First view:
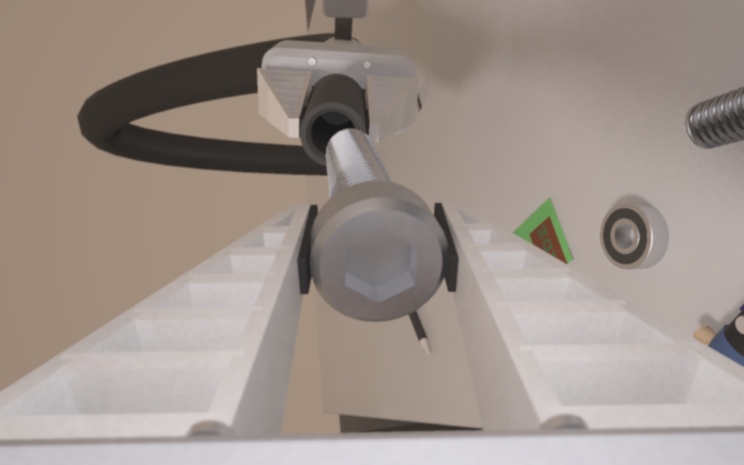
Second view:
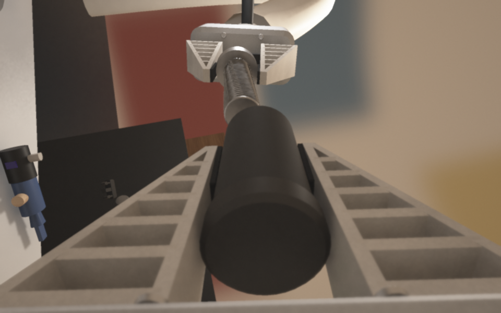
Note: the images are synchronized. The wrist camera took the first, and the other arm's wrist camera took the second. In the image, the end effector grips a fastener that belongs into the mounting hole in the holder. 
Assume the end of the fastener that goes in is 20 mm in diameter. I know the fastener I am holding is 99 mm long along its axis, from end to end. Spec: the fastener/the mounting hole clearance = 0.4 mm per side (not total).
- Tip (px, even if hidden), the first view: (350, 152)
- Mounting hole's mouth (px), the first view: (333, 135)
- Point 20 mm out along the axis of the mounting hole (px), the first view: (331, 148)
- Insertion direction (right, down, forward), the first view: [-0.04, -0.43, 0.90]
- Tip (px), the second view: (242, 114)
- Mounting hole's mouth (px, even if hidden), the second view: (259, 138)
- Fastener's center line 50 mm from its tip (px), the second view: (239, 85)
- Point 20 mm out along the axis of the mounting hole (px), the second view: (258, 122)
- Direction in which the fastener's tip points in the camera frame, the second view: [0.08, 0.47, -0.88]
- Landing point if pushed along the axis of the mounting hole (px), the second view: (241, 135)
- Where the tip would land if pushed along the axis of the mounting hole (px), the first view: (350, 133)

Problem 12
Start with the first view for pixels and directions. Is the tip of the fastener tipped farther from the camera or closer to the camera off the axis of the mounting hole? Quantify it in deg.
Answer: Farther, 3°

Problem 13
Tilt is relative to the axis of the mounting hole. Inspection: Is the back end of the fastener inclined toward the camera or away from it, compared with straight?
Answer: The back end is inclined 3° toward the camera.

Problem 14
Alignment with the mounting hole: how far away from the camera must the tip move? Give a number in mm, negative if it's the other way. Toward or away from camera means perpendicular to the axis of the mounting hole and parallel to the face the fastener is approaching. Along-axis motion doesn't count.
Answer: 1.6

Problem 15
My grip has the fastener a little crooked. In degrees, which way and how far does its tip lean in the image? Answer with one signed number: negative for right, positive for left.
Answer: 4°

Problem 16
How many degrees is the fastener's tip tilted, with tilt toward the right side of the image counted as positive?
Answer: -4°
